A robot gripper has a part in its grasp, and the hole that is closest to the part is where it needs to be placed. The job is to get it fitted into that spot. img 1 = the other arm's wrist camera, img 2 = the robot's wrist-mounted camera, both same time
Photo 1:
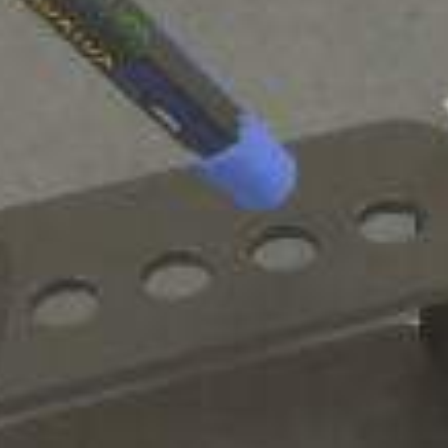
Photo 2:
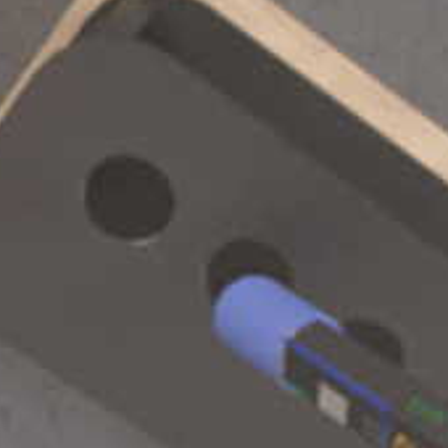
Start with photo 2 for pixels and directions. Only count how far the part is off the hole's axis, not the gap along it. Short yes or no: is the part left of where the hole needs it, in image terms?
No

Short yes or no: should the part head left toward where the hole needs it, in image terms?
Yes

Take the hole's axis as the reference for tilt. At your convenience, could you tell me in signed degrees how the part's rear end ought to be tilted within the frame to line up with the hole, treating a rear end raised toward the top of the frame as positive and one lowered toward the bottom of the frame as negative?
+7°

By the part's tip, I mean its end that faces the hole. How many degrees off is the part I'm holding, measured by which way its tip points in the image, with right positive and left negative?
-30°

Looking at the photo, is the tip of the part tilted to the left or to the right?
To the left.

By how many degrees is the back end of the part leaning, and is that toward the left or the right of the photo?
30°, toward the right.
